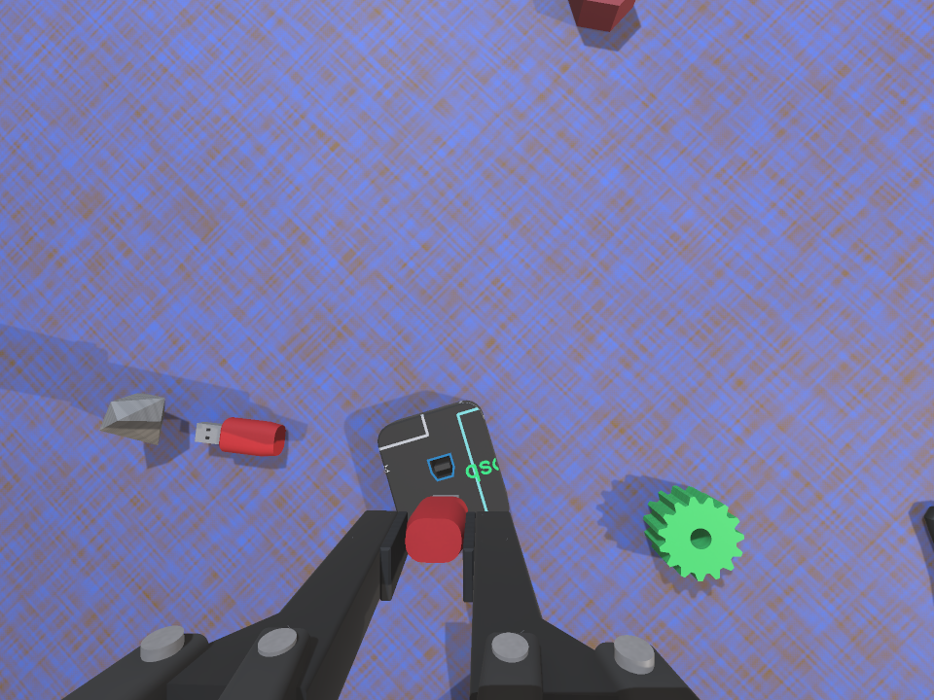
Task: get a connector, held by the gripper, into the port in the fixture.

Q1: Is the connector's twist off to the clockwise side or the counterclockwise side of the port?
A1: clockwise

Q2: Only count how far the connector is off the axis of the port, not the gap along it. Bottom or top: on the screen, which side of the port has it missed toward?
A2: bottom

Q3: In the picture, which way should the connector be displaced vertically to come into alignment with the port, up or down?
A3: Up

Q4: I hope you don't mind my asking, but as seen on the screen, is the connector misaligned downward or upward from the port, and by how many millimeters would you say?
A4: Downward, 3.6 mm

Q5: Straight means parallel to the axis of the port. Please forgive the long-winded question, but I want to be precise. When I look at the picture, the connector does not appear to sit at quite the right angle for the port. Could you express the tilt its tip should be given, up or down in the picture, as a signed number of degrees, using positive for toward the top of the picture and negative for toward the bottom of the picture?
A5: +6°

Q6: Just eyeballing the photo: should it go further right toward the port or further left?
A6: It should go further left.

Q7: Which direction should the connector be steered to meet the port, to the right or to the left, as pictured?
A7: It should be steered to the left.
